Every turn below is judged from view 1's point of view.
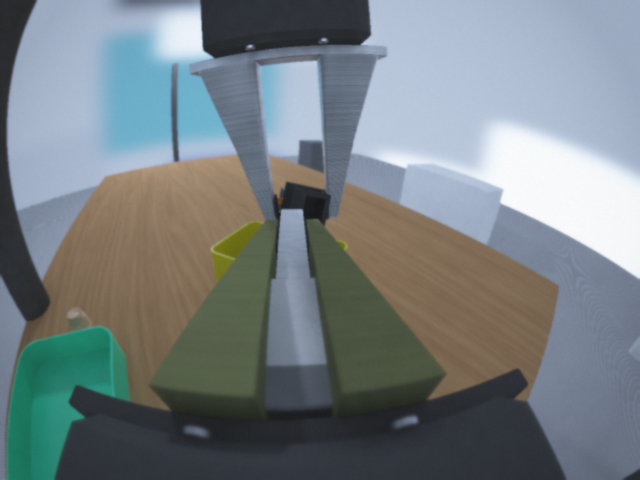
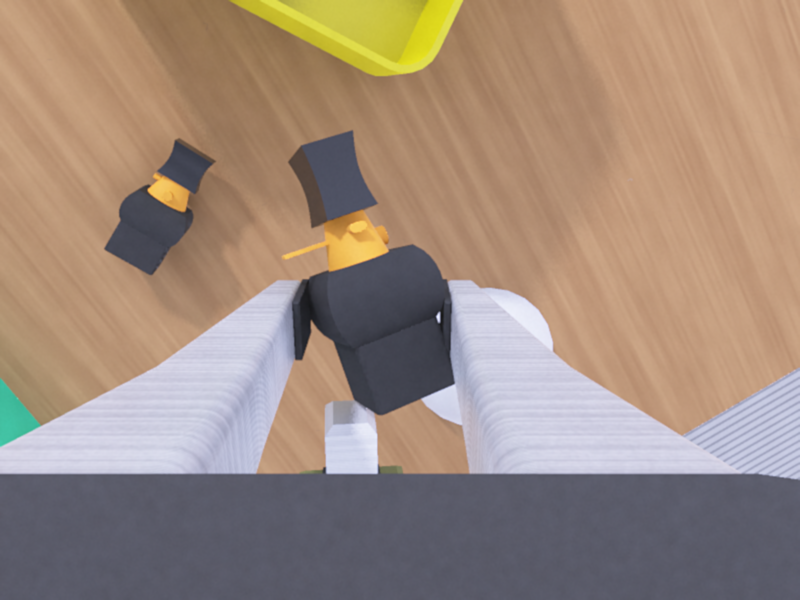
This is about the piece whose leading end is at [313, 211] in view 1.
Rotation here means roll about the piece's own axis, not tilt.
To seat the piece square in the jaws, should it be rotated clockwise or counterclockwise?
counterclockwise

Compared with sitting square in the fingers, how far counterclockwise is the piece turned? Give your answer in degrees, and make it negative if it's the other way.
-19
